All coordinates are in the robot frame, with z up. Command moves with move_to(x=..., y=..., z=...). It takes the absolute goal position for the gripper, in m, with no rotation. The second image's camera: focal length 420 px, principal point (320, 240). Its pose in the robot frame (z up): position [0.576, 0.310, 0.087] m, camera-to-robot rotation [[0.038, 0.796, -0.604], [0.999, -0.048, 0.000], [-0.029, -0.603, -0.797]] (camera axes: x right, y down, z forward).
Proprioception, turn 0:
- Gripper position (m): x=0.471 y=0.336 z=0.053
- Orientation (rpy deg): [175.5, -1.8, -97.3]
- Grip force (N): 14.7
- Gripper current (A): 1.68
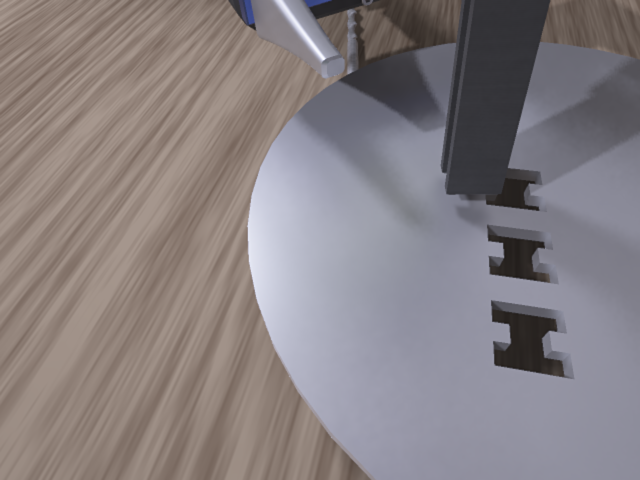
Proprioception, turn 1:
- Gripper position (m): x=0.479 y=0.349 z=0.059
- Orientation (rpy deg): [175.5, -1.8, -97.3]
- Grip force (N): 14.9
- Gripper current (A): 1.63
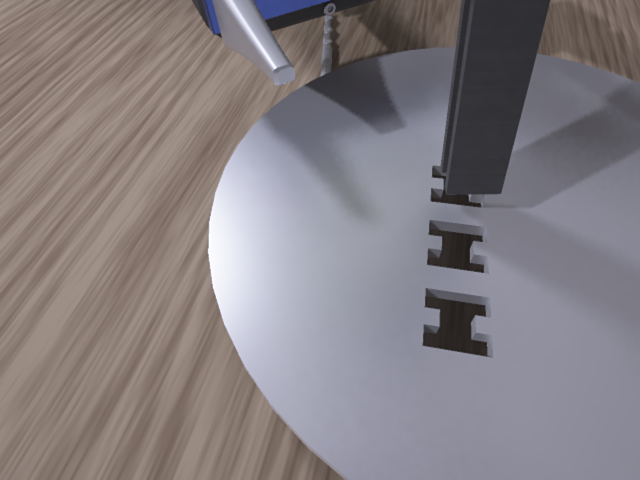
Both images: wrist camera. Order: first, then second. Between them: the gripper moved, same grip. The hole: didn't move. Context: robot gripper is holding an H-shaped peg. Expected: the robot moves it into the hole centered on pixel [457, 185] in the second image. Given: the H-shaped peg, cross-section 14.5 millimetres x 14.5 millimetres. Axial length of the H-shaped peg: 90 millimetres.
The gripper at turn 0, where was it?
x=0.471 y=0.336 z=0.053

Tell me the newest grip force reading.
14.9 N
